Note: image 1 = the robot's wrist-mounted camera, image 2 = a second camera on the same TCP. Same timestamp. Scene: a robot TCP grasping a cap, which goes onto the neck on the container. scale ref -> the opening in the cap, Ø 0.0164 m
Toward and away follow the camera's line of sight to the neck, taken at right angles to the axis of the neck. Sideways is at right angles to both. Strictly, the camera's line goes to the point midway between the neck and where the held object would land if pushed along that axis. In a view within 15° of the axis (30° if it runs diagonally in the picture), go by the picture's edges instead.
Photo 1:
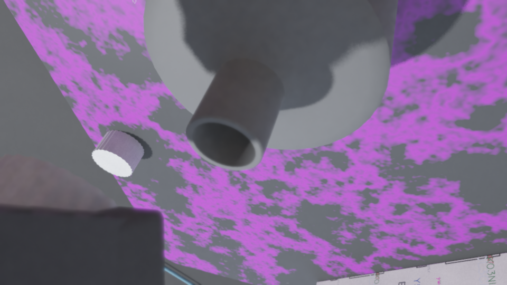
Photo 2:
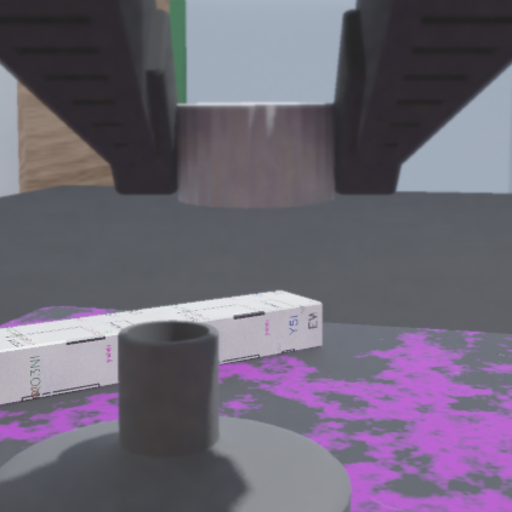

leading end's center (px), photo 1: (65, 201)
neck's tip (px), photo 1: (223, 146)
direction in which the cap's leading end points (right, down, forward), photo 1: [0.29, -0.73, 0.62]
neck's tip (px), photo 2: (168, 331)
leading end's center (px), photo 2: (256, 198)
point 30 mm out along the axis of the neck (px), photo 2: (166, 137)
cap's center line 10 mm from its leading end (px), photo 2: (255, 126)
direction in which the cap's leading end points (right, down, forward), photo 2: [0.01, 0.99, 0.10]
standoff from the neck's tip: 22 mm
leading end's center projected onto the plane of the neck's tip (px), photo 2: (256, 352)
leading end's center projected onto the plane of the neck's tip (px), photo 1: (134, 102)

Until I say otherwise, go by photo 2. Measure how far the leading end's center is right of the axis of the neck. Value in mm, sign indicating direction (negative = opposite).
13

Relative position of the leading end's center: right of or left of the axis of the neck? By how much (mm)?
right, 13 mm

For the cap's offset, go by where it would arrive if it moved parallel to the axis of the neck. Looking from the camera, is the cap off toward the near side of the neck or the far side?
Near side

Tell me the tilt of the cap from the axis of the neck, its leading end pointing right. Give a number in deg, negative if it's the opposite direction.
1

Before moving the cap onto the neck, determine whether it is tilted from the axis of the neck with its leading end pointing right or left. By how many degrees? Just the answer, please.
right, 1°
